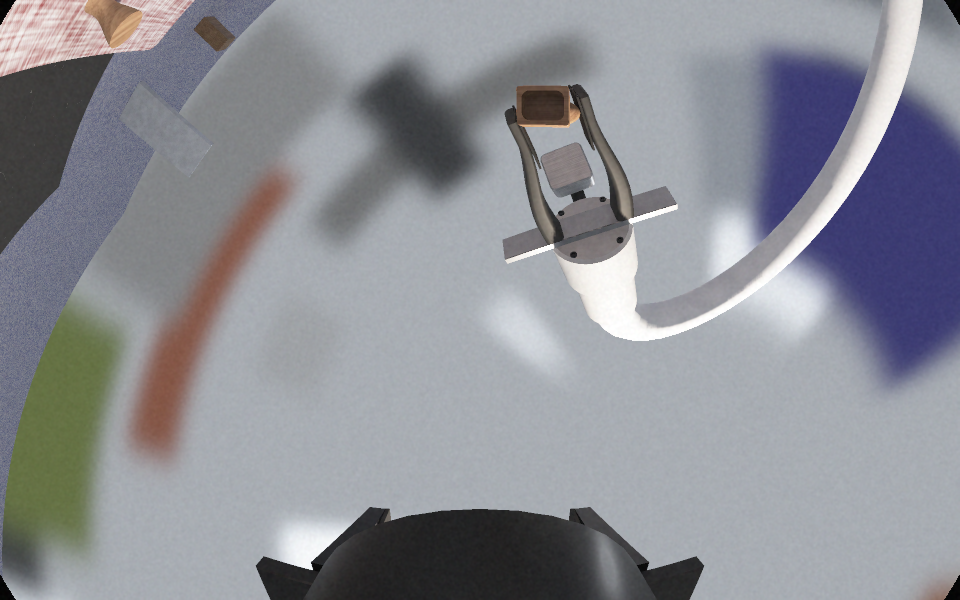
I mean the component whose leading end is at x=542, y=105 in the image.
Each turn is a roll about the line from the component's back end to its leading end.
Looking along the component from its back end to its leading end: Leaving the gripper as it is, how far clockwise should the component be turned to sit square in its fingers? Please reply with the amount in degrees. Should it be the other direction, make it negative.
22
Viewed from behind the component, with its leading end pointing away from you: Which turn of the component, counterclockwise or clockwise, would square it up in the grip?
Clockwise
